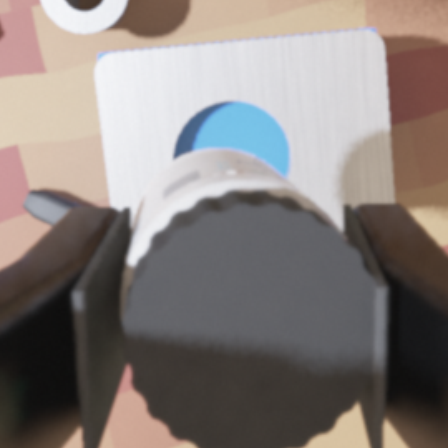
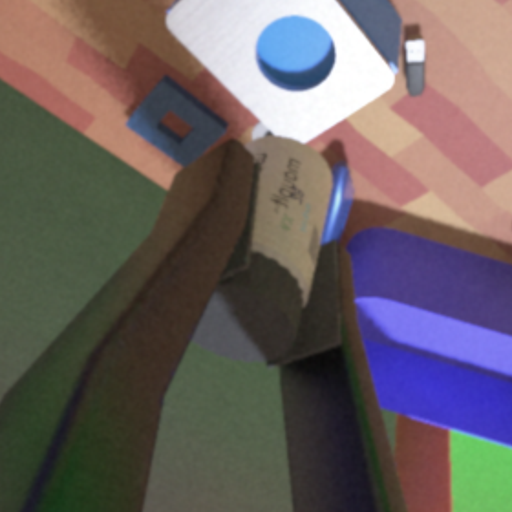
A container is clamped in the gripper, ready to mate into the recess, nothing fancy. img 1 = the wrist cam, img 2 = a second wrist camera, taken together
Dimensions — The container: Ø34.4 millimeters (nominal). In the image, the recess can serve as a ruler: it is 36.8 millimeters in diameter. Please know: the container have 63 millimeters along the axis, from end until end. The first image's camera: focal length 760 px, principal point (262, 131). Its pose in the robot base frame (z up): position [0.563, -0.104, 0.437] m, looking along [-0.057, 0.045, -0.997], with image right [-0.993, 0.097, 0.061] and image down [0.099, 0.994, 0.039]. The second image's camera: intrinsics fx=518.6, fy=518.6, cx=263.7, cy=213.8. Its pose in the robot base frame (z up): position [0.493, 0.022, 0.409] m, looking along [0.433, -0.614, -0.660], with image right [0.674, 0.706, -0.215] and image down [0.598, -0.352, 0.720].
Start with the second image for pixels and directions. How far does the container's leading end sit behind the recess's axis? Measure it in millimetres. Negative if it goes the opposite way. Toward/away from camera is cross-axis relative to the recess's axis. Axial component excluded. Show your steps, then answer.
Leading end at (282, 174), recess at (295, 55)
Gap along the axis ≈ 79.1 mm
Pushed straight in, it lands at (303, 64)
Its miss has a component of 6.8 px away from the viewer
Scale that way ≈ 2.08 px/mm
Offset = 6.8 / 2.08 = 3.3 mm
=> 3.3
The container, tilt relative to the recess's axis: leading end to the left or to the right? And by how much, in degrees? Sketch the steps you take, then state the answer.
Leading end at (282, 174)
50 mm back along its center line: (245, 286)
If it were straight, that would be at (260, 290)
The difference has a component of 15.9 px to the left
At about 3.69 px/mm, that's 15.9 / 3.69 = 4.3 mm
Its back end leans asin(4.3 / 50) = 5° that way, so its leading end points to the right
=> 5° right
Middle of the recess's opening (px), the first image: (232, 159)
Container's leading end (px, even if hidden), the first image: (217, 230)
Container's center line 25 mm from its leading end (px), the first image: (228, 259)
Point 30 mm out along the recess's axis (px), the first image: (235, 179)
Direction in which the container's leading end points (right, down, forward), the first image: [-0.13, -0.08, 0.99]
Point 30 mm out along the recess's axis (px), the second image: (287, 90)
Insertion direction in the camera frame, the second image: [0.15, -0.68, 0.72]
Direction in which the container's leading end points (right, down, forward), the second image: [0.23, -0.66, 0.71]
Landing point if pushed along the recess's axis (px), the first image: (214, 162)
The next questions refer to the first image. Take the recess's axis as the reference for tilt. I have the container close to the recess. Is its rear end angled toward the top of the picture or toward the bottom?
Top
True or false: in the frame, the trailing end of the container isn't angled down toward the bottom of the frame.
True
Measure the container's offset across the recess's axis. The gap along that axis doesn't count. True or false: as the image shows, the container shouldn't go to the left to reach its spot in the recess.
True
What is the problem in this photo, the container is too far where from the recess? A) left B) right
A
